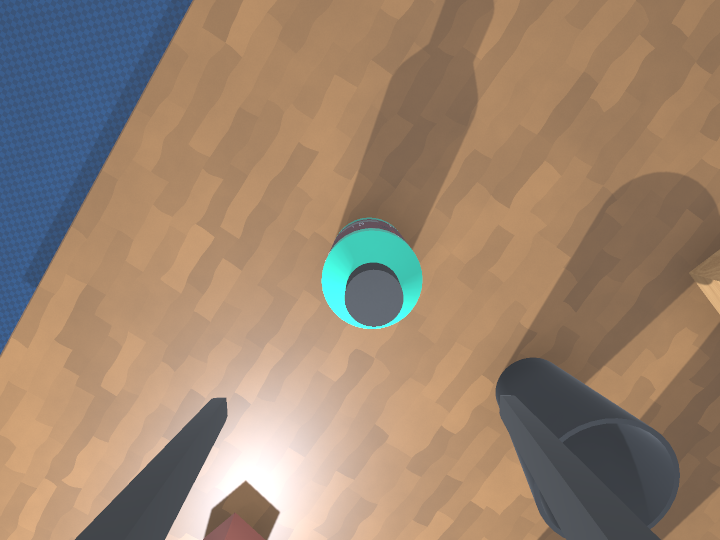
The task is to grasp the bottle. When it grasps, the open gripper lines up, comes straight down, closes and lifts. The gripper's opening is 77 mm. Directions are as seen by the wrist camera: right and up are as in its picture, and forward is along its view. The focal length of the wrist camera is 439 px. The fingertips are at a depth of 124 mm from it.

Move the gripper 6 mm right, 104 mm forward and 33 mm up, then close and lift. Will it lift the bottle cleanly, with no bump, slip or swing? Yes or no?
Yes
